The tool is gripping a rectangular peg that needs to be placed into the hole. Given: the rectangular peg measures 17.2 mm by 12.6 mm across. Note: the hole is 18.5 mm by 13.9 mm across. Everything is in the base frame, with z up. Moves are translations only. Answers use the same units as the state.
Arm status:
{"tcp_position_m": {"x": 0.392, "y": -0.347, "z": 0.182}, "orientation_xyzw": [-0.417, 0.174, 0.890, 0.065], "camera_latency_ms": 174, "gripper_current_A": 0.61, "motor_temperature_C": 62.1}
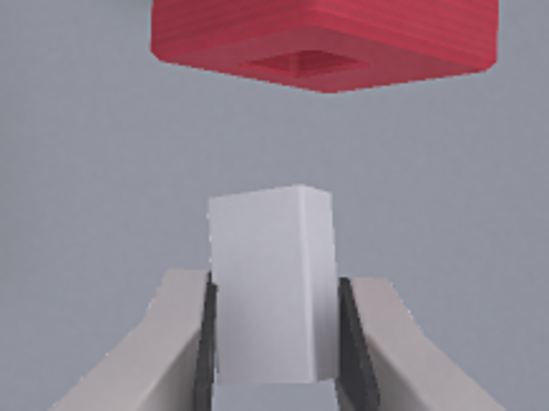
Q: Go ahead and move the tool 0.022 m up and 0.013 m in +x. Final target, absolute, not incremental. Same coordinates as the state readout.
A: {"x": 0.405, "y": -0.347, "z": 0.204}
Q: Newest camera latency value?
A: 174 ms
